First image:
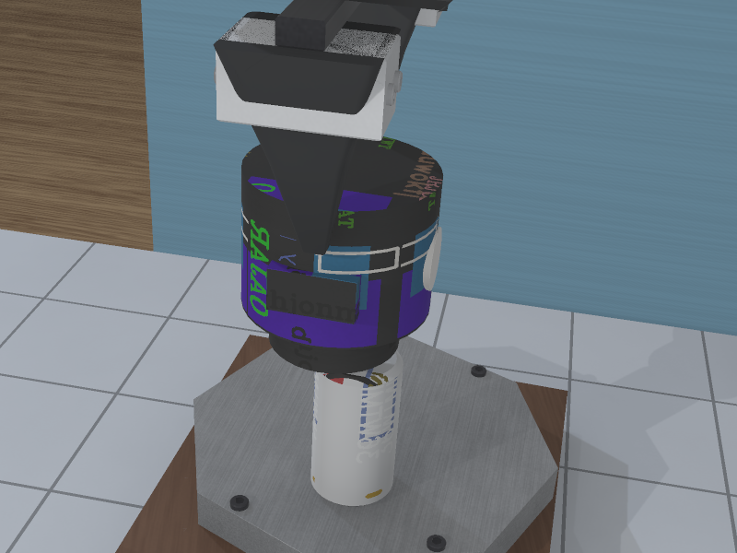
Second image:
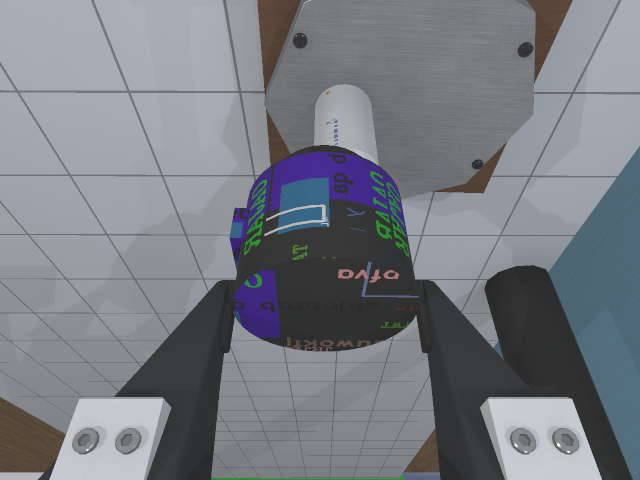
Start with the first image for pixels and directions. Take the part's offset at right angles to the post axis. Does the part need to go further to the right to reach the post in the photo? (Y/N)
Y

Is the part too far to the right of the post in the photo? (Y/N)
N

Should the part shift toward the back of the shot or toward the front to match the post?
Toward the back

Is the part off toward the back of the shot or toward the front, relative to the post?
Toward the front

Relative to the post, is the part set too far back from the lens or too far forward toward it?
Too far forward toward the lens, 7 mm.
